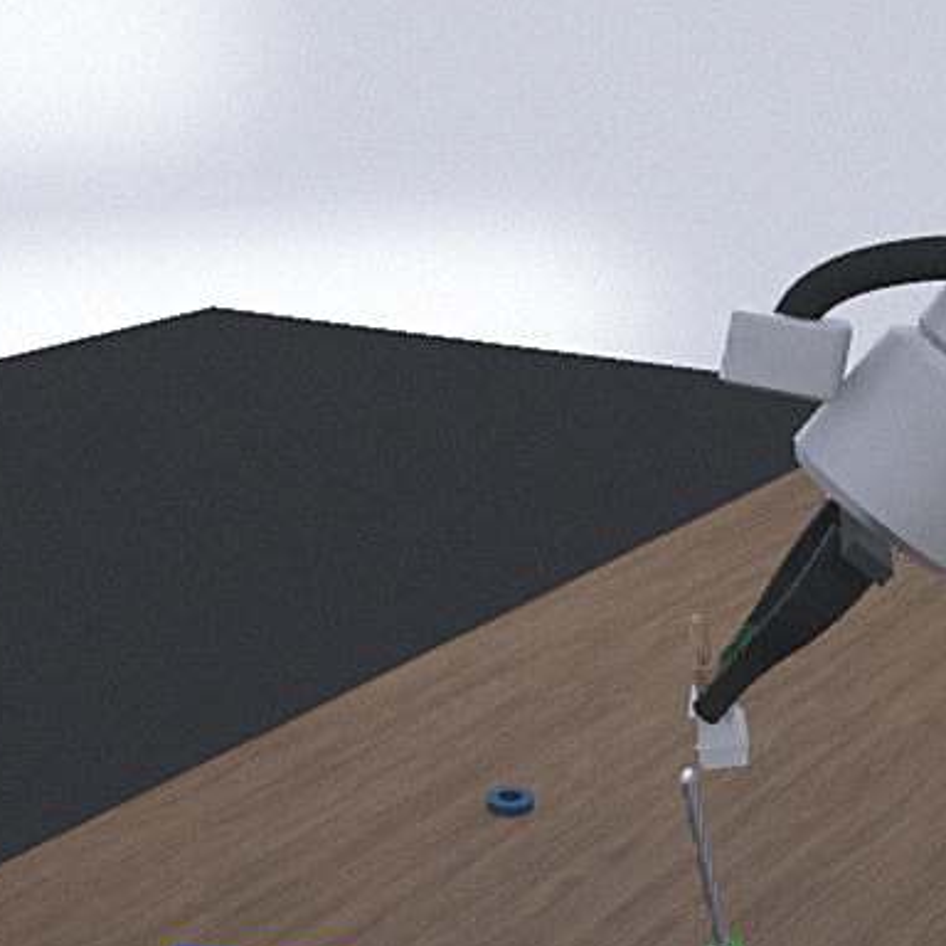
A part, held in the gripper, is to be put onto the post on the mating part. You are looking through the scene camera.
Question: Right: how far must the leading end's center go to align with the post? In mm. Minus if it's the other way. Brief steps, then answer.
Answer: Leading end at (725, 754), post at (687, 773)
Gap along the axis ≈ 2.0 mm
Pushed straight on, it lands at (727, 760)
Its miss has a component of 41.6 px right
Scale that way ≈ 3.13 px/mm
Offset = 41.6 / 3.13 = 13.3 mm
=> -13.3
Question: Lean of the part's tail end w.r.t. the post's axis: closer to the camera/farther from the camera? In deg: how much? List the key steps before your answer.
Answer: If it were straight, the part would be seen about 67° from end-on
It's seen about 64° from end-on
Its tail end leans 67 - 64 = 3° closer to the camera, so its leading end points farther from the camera
=> Closer, 3°
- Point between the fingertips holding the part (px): (704, 703)
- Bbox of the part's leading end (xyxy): [702, 738, 749, 771]
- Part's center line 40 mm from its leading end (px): (701, 641)
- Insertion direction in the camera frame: [0.23, 0.96, 0.18]
